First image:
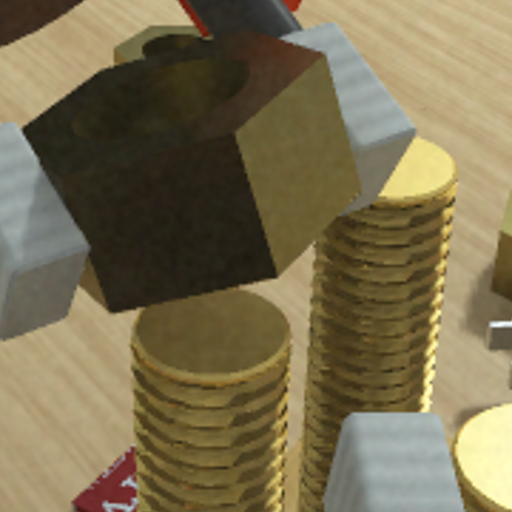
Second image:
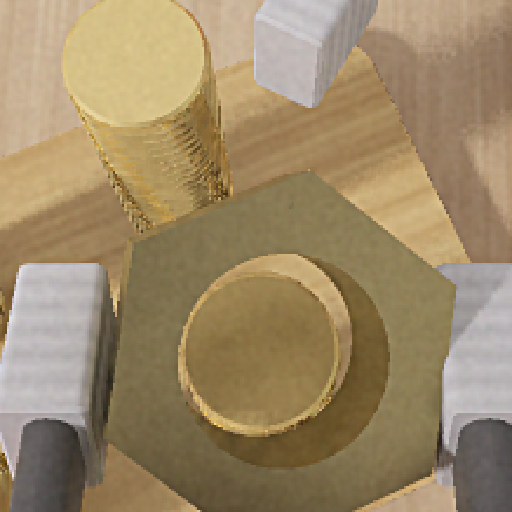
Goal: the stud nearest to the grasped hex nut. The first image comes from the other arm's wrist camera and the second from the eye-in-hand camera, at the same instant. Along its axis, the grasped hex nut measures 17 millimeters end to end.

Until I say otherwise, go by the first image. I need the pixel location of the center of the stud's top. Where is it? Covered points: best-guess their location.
(210,327)

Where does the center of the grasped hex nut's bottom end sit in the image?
(203,230)

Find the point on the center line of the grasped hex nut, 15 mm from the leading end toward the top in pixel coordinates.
(165,114)

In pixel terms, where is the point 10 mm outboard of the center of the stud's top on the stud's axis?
(211,259)

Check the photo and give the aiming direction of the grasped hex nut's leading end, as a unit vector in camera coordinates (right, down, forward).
[0.33, 0.85, 0.41]

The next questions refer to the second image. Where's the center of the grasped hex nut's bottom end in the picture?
(260,341)

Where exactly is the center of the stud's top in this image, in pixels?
(259,350)

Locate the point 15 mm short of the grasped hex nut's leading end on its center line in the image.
(282,358)

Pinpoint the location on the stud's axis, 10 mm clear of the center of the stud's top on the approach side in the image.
(257,336)

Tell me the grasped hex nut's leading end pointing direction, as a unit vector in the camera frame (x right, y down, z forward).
[-0.17, 0.04, 0.99]

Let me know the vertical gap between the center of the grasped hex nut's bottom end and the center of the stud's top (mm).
13.6 mm

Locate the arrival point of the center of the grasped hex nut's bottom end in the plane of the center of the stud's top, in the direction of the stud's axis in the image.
(263,359)

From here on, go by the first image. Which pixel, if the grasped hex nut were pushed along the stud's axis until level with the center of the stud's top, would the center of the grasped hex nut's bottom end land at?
(203,324)

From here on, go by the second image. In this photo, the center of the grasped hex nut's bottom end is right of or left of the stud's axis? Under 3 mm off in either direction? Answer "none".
none

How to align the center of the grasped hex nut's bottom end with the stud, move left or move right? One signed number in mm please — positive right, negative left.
-0.4

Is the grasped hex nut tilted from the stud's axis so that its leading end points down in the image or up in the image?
up

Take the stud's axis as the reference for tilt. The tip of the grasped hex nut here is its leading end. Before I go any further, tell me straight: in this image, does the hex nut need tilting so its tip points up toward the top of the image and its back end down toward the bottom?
No

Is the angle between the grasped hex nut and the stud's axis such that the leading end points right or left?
left

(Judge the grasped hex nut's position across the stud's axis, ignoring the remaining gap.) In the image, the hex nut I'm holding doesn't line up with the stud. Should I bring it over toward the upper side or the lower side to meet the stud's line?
upper

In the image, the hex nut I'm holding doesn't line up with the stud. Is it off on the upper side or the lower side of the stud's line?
lower
